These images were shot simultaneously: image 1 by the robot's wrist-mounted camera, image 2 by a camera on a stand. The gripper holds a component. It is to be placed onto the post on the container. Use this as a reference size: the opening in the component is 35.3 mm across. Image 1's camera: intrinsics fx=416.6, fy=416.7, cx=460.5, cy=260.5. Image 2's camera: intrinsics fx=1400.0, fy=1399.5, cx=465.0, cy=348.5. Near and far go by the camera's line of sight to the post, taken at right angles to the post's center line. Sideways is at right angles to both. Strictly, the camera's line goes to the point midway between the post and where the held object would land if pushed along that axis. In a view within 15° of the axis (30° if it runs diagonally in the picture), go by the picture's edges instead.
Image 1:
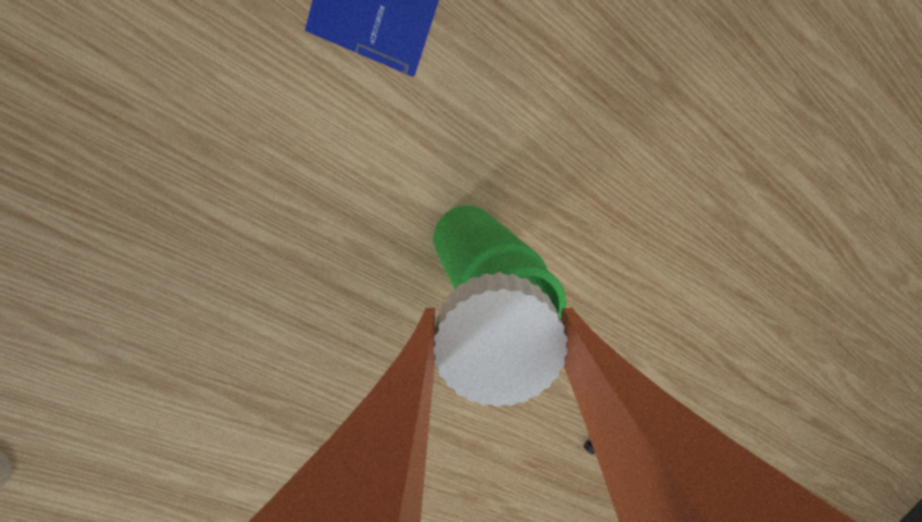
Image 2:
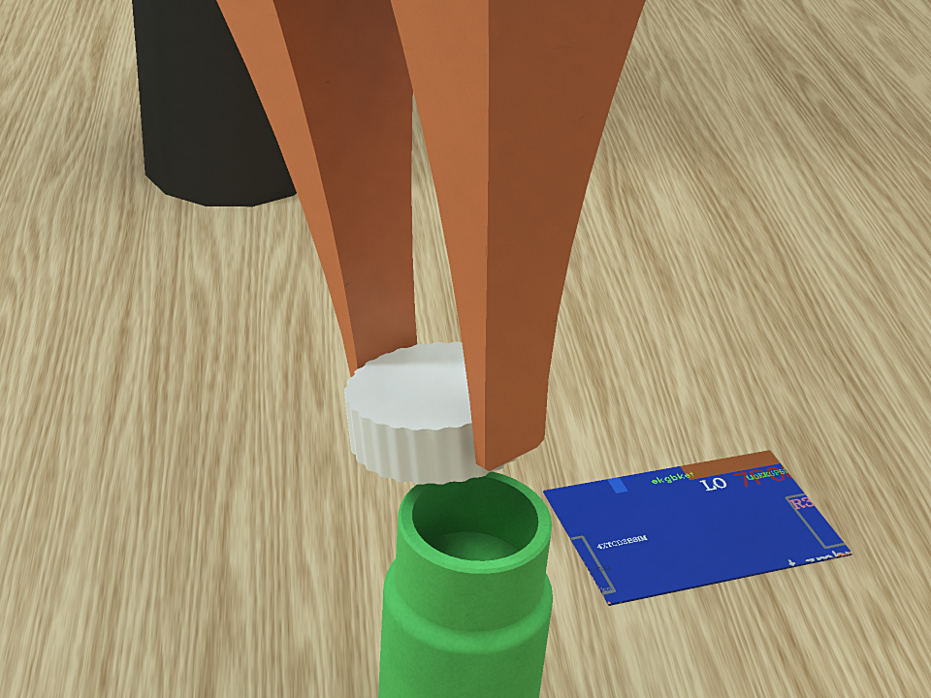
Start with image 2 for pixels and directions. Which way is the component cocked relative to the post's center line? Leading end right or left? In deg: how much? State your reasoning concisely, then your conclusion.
Leading end at [441, 435]
10 mm back along its center line: [437, 395]
If it were straight, that would be at [444, 398]
The difference has a component of 6.7 px left
At about 4.68 px/mm, that's 6.7 / 4.68 = 1.4 mm
Its back end leans asin(1.4 / 10) = 8° that way, so its leading end points right
=> right, 8°

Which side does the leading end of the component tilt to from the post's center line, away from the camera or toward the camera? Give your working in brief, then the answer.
Leading end at [441, 435]
10 mm back along its center line: [437, 395]
If it were straight, that would be at [444, 398]
The difference has a component of 3.8 px away from the camera
At about 2.81 px/mm, that's 3.8 / 2.81 = 1.4 mm
Its back end leans asin(1.4 / 10) = 8° that way, so its leading end points toward the camera
=> toward

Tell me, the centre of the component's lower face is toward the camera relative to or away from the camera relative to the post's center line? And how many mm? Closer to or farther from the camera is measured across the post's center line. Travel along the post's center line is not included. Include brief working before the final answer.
Image 2: leading end at [441, 435], post at [475, 516]
Image 1: leading end at [496, 329], post at [523, 311]
Let g be the gap along the axis, d the offset away from image 2's camera, and s the offset to the right in image 2
s ≈ -8.8 mm
In image 2 it looks 16.8 mm out along the axis: 0.75 g + 0.66 d + 0.01 s = 16.8
In image 1 it looks -0.6 mm out along the axis: 0.53 g - 0.83 d - 0.15 s = -0.6
Solving: g = 13.1 mm, d = 10.7 mm
=> away, 10.7 mm

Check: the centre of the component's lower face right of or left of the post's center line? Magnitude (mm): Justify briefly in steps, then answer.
Leading end at [441, 435], post at [475, 516]
Gap along the axis ≈ 13.0 mm
Pushed straight on, it lands at [438, 481]
Its miss has a component of 40.1 px left
Scale that way ≈ 4.56 px/mm
Offset = 40.1 / 4.56 = 8.8 mm
=> left, 8.8 mm
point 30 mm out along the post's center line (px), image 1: [558, 355]
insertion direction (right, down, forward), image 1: [-0.20, -0.32, 0.93]
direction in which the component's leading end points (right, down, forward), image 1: [0.00, -0.33, 0.94]
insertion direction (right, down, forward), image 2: [-0.07, 0.82, 0.57]
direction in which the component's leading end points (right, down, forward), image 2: [0.07, 0.89, 0.45]
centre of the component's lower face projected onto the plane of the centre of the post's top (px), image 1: [486, 312]
